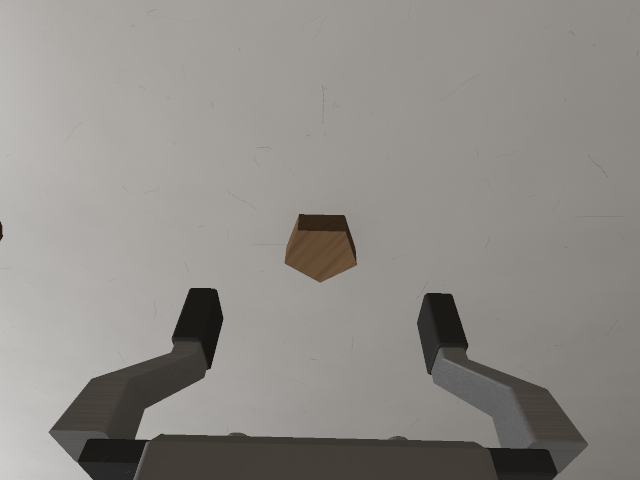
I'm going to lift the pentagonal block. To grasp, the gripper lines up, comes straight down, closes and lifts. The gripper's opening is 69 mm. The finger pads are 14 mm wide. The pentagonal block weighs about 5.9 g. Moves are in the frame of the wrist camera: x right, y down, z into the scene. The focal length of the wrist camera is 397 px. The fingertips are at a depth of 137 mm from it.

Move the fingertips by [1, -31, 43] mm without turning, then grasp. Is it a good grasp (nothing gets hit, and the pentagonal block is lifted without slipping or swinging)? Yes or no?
Yes

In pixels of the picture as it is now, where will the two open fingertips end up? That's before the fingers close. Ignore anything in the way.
[247, 221] and [398, 224]

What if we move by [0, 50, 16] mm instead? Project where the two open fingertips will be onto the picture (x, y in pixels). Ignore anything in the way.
[230, 427] and [409, 431]

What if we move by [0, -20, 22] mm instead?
[234, 245] and [406, 248]

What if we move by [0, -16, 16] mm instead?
[231, 257] and [409, 261]

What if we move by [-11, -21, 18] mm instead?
[204, 244] and [380, 247]

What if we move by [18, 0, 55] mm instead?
[285, 285] and [428, 289]

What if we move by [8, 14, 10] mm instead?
[248, 338] and [434, 343]
